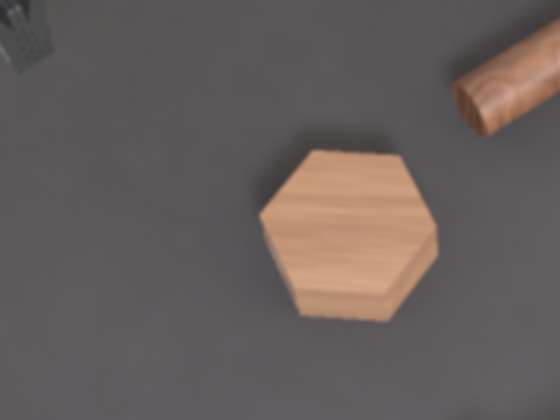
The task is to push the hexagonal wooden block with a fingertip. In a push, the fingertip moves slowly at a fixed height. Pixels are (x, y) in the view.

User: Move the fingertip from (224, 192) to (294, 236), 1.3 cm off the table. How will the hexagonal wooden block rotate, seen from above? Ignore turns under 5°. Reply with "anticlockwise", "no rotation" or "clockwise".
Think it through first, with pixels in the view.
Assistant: In the view, it goes mostly right.
The center of mass is at (350, 235).
The push's line passes below the center of mass.
Pushing right, below the center of mass, turns it counterclockwise.
Answer: anticlockwise
